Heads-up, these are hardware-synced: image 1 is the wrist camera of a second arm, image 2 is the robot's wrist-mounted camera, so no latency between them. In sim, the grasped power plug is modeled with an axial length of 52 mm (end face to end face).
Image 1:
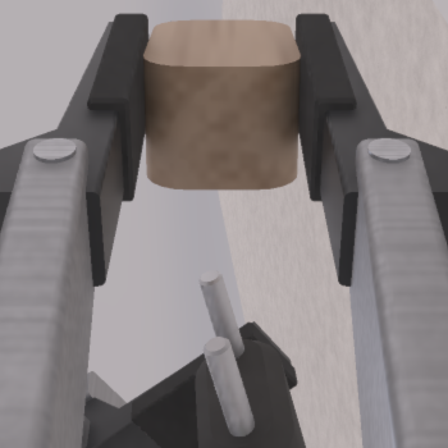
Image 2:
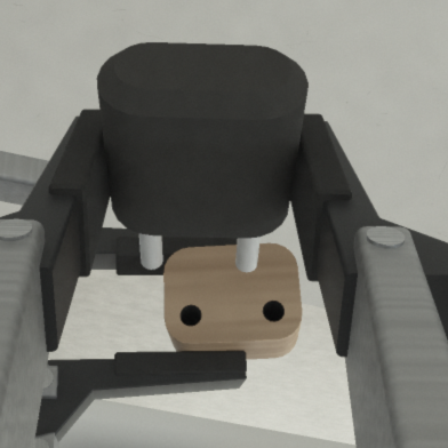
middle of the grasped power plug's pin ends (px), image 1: (212, 307)
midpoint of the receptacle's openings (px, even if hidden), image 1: (191, 152)
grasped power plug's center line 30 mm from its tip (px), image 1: (255, 445)
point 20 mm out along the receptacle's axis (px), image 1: (192, 261)
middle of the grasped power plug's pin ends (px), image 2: (199, 263)
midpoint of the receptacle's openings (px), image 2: (232, 313)
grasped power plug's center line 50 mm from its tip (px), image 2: (202, 76)
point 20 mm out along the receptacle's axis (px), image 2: (229, 286)
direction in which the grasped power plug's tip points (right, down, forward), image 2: [-0.02, 0.66, 0.75]
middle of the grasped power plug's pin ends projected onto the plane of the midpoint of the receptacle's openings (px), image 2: (206, 299)
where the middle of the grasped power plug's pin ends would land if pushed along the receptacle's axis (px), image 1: (211, 165)
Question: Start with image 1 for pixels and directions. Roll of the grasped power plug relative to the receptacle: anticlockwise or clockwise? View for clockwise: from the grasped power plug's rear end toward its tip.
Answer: clockwise
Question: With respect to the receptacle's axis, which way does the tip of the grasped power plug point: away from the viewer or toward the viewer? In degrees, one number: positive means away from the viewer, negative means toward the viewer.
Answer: -4.5
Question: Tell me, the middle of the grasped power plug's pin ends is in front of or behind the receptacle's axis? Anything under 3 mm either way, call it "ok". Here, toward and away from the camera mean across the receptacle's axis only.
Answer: in front
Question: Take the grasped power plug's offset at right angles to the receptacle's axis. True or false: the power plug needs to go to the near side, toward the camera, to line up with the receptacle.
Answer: False
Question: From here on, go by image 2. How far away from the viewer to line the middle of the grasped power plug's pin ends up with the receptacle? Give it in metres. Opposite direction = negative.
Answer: -0.0040
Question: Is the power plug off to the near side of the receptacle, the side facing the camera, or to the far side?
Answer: far
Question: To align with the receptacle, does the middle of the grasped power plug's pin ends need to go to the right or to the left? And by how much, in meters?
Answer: right, 0.0055 m
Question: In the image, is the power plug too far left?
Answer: Yes
